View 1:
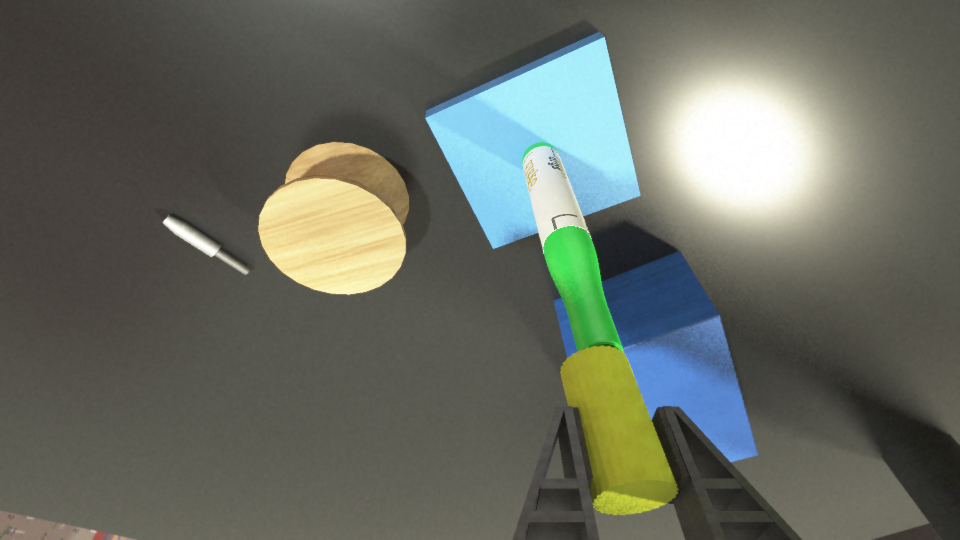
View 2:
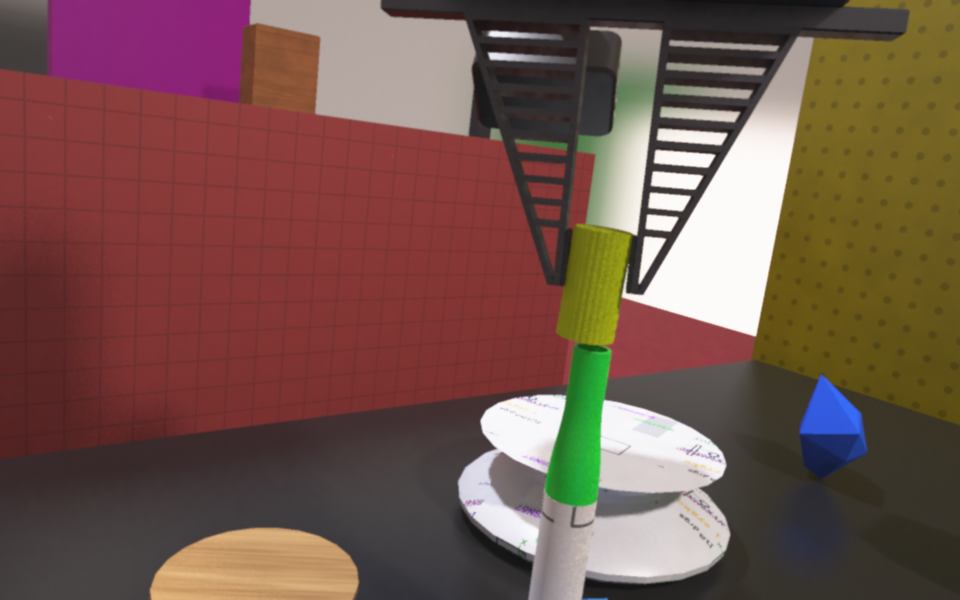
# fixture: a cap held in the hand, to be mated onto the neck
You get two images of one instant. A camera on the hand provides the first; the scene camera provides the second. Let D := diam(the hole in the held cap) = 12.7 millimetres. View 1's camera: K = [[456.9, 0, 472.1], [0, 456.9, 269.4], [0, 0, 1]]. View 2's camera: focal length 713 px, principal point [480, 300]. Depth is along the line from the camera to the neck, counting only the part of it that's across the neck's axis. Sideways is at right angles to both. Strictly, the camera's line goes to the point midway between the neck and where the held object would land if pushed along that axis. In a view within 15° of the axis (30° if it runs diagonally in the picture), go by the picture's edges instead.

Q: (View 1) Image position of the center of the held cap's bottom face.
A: [593, 367]
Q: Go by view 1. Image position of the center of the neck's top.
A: [601, 355]
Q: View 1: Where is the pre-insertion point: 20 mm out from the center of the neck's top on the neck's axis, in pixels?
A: [624, 429]
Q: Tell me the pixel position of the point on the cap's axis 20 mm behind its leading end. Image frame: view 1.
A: [618, 445]
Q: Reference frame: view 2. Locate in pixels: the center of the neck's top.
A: [592, 347]
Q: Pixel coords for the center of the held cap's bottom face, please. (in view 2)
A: [584, 336]
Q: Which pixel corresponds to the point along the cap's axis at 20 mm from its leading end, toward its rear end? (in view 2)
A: [597, 267]
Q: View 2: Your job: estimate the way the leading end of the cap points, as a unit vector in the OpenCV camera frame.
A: [-0.14, 0.96, 0.22]
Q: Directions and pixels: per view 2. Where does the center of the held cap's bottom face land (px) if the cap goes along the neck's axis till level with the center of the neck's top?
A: [583, 346]
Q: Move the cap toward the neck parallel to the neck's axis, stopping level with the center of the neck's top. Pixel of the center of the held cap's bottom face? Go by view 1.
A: [590, 356]
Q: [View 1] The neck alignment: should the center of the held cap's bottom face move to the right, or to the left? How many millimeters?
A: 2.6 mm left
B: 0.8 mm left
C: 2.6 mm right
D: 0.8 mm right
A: C
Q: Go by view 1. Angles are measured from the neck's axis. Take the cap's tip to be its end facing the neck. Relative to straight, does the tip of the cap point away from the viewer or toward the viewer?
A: toward
